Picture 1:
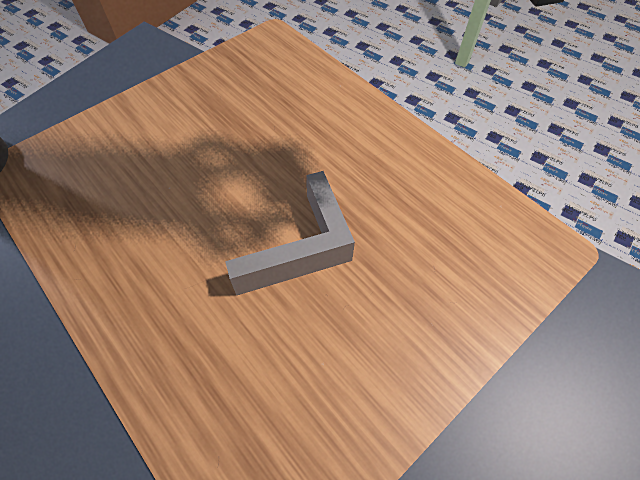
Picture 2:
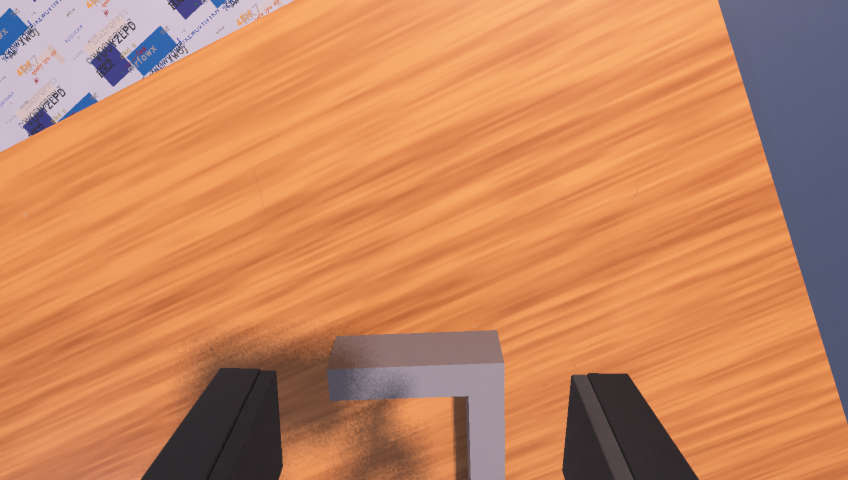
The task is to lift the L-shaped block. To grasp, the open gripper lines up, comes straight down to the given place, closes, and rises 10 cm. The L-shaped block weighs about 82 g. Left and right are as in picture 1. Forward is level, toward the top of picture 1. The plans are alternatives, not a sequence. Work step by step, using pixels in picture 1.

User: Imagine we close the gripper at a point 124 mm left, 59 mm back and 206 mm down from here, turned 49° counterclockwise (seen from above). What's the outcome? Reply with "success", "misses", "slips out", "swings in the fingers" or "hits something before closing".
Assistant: Open fingertips: [280, 247] and [321, 265]
Their height above the table: 7 mm
Way in: a finger hits the L-shaped block at [327, 244].
Answer: hits something before closing

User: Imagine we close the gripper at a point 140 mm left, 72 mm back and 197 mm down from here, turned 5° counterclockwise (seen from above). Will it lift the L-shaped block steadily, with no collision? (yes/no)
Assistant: Open fingertips: [274, 246] and [288, 285]
Their height above the table: 16 mm
Way in: clear.
The fingers overlap it by 17 mm from their tips.
Width at the pads: 16 mm
Once gripped, the pads press on it head-on.
Weight: about 82 g
Center of mass: [305, 241], 30 mm horizontally from the middle of where it's gripped
The pads can hold that.
Answer: yes

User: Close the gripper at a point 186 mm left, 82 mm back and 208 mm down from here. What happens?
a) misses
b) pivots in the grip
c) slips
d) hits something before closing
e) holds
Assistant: Open fingertips: [223, 261] and [231, 302]
Their height above the table: 6 mm
Way in: clear.
The fingers overlap it by 27 mm from their tips.
Width at the pads: 15 mm
Once gripped, the pads press on it head-on.
Weight: about 82 g
Center of mass: [305, 241], 70 mm horizontally from the middle of where it's gripped
The pads can hold that.
Answer: e

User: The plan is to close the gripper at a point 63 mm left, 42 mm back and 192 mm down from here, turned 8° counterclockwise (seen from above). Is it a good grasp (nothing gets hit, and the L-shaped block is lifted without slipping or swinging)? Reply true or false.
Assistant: Open fingertips: [360, 214] and [381, 250]
Their height above the table: 21 mm
Way in: clear.
Between the pads: nothing. They close 10 mm to the side of it.
Answer: false

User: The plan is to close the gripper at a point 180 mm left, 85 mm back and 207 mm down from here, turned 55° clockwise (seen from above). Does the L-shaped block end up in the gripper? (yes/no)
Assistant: Open fingertips: [217, 301] and [250, 267]
Their height above the table: 7 mm
Way in: a finger hits the L-shaped block at [249, 254].
Answer: no

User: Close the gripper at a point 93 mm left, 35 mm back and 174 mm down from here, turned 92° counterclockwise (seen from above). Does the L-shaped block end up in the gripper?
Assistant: Open fingertips: [314, 219] and [359, 207]
Their height above the table: 39 mm
Way in: clear.
Between the pads: nothing. They close 6 mm short of it.
Answer: No
